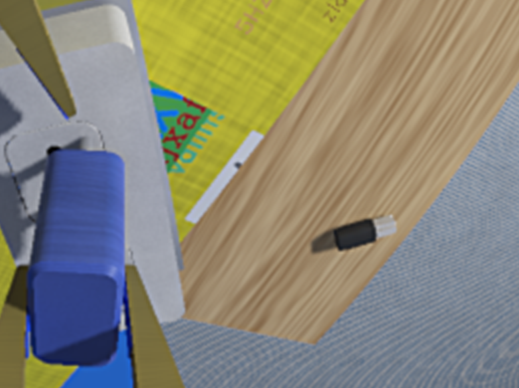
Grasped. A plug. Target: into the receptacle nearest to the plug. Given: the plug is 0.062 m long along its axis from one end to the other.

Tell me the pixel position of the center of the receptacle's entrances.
(62, 176)
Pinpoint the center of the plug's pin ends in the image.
(86, 167)
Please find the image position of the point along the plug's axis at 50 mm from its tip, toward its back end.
(77, 285)
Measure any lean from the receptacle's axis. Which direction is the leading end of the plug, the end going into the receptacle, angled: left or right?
right
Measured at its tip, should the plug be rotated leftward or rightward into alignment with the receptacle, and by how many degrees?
Leftward, 5°
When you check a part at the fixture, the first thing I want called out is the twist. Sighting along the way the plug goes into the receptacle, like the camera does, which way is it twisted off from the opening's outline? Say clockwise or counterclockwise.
clockwise
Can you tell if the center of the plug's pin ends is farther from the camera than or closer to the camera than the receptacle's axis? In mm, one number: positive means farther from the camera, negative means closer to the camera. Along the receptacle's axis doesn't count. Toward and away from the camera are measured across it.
-4
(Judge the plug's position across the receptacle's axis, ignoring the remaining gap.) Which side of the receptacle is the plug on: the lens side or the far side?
the lens side
